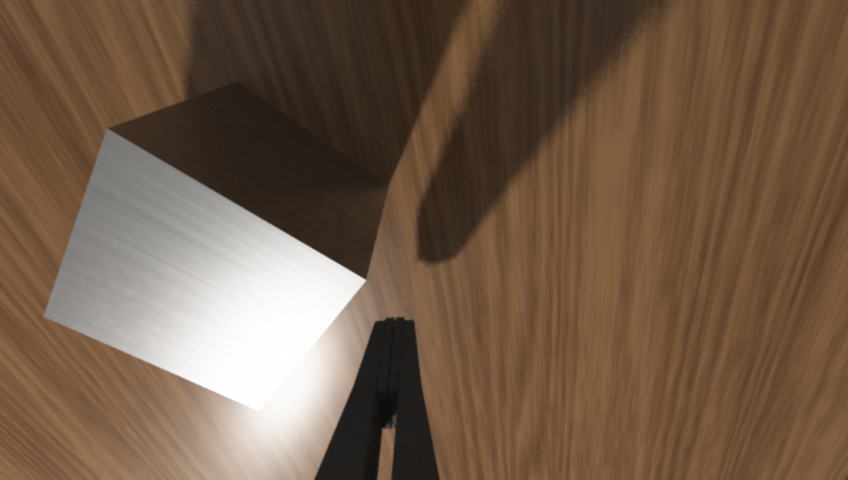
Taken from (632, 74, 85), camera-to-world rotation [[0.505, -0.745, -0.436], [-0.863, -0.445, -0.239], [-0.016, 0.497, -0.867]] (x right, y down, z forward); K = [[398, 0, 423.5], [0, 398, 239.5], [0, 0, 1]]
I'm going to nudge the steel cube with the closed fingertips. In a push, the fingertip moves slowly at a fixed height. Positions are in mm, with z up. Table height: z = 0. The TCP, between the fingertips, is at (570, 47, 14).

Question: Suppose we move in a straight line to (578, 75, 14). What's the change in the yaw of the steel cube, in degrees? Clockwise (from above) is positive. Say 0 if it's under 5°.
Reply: 0
